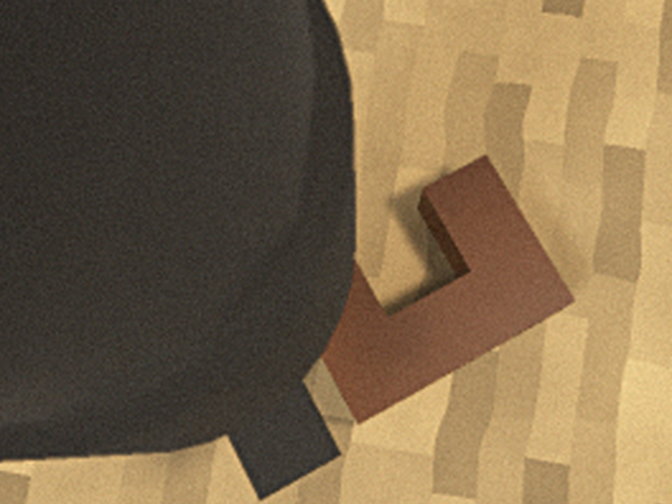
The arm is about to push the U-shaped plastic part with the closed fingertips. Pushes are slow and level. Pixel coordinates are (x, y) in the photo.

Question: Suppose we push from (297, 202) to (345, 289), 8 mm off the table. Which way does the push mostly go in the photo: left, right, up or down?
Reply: down

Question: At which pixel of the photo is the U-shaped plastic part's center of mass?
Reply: (426, 300)

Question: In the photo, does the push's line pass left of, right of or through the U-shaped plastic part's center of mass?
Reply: Left of it

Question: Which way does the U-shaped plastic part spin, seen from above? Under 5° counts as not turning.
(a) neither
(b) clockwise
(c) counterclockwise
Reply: c
